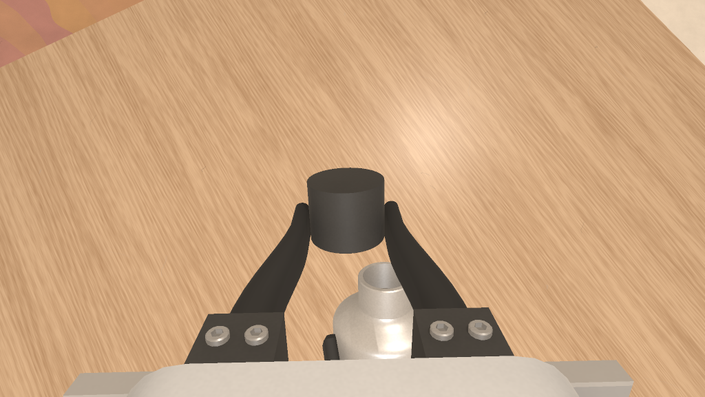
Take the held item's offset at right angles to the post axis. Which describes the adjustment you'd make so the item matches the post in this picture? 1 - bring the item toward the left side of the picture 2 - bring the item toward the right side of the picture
2

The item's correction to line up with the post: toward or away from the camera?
Away

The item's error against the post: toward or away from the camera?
Toward

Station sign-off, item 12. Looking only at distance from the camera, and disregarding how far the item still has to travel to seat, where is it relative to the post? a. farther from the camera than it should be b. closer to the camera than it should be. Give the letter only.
b
